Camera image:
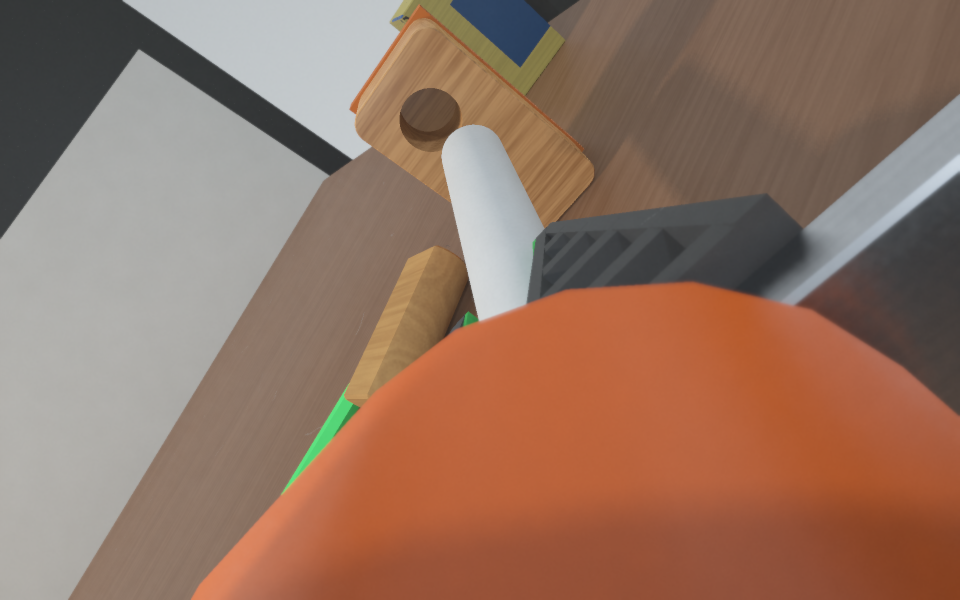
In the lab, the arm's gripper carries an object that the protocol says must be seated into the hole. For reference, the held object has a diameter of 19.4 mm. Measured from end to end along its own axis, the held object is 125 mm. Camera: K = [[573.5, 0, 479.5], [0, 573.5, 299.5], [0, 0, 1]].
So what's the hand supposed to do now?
Swing the object's back end 3° to the near side, pivoting on its tip. Move the object 9 mm left and 11 mm to the near side. Then guide it straight in.
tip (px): [472, 155]
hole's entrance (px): [431, 120]
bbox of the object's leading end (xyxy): [441, 124, 503, 185]
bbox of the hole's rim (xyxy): [399, 88, 462, 151]
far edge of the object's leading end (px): [480, 183]
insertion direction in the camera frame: [-0.12, -0.52, 0.85]
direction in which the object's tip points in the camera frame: [-0.14, -0.56, 0.81]

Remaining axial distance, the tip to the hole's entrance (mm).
Hard to tell from nearly end-on: probably 0 to 19 mm. A side view would settle it.
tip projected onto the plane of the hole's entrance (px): [469, 145]
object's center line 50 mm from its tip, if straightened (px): [496, 220]
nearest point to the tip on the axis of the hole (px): [432, 130]
